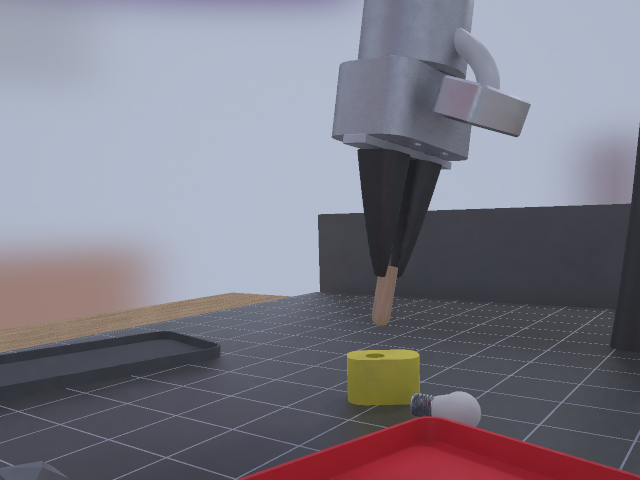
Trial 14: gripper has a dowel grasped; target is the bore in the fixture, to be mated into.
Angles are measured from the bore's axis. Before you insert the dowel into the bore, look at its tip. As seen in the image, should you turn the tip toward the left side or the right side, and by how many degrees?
The right side, 10.3 degrees
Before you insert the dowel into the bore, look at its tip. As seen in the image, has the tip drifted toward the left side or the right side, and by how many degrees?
The left side, 10.3 degrees
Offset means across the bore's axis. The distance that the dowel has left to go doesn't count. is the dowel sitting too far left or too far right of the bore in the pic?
too far right
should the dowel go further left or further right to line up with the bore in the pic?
further left
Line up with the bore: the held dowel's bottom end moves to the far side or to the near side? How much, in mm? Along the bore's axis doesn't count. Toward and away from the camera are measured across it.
Unclear from this view: somewhere between 7.0 mm to the near side and 6.0 mm to the far side. I'd look again from closer, or from another side.
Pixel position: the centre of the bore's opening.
[375, 355]
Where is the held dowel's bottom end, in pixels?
[379, 325]
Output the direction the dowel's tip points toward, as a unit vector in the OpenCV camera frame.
[-0.15, 0.99, 0.05]
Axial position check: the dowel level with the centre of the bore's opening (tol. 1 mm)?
no
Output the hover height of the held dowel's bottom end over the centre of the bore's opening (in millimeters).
21.1
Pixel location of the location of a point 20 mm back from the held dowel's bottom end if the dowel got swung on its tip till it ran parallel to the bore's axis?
[378, 295]
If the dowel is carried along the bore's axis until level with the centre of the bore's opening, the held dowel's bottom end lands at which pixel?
[380, 356]
